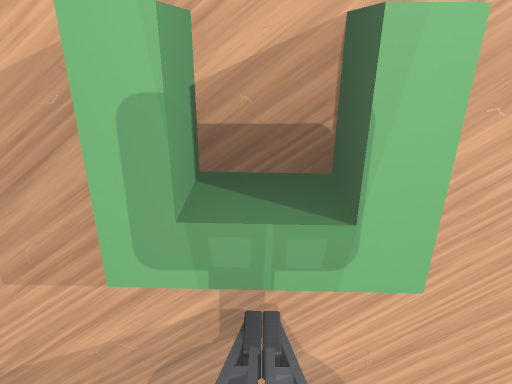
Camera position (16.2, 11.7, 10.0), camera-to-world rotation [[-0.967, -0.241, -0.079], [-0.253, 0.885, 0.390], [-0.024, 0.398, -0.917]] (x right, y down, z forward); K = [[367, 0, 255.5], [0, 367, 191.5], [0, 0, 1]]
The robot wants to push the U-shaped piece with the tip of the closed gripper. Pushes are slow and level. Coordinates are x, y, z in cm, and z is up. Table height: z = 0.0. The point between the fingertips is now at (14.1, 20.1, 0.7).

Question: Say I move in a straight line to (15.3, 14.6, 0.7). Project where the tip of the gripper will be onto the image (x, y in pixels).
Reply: (269, 159)

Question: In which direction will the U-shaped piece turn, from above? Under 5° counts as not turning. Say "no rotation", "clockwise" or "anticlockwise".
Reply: no rotation
